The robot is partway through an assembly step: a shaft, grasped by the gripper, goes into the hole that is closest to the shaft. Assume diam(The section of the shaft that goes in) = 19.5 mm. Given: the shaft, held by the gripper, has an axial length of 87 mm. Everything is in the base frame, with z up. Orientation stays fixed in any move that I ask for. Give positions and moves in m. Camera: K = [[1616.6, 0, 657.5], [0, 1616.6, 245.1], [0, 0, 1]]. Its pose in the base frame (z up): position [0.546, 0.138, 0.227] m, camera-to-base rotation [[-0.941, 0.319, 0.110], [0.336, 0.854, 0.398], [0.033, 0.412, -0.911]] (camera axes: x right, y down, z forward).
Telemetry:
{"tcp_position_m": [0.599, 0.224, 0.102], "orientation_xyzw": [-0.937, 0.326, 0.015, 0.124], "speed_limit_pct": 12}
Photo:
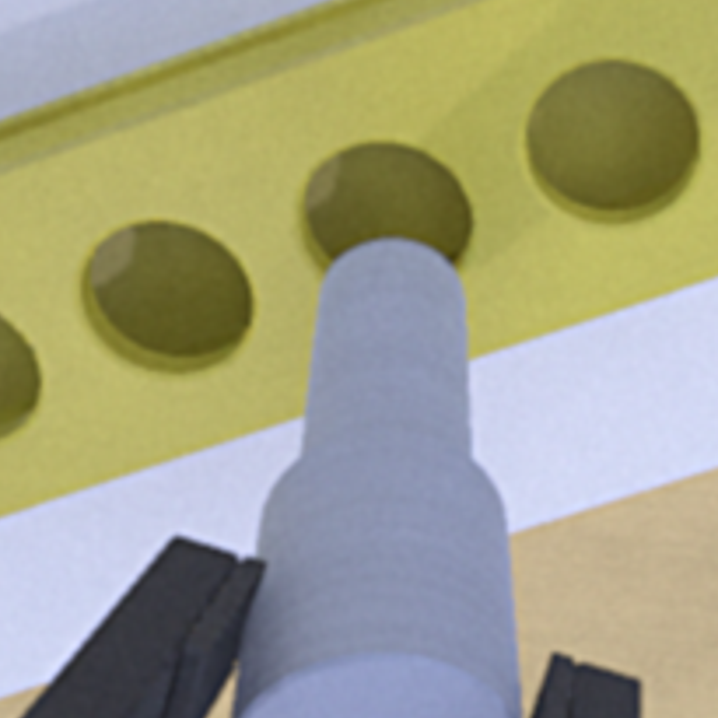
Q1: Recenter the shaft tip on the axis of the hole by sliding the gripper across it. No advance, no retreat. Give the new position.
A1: [0.600, 0.219, 0.102]
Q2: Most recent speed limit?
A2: 12%
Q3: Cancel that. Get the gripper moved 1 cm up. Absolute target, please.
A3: [0.599, 0.224, 0.112]
